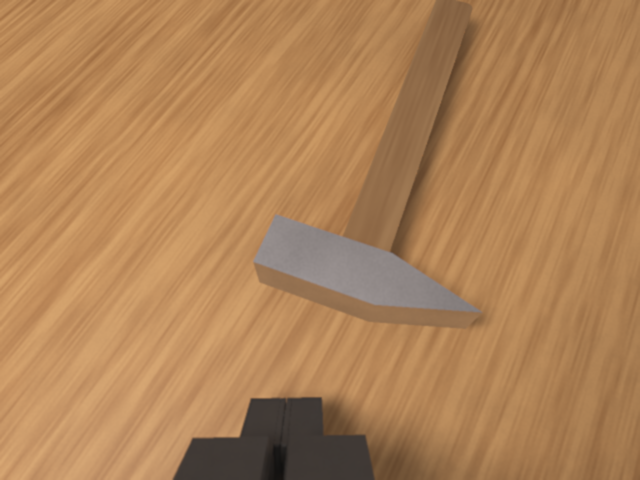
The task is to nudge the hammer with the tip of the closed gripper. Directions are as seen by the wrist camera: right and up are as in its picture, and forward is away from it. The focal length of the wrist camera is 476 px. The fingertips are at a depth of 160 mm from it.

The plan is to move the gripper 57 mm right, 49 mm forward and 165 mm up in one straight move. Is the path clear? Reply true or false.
false
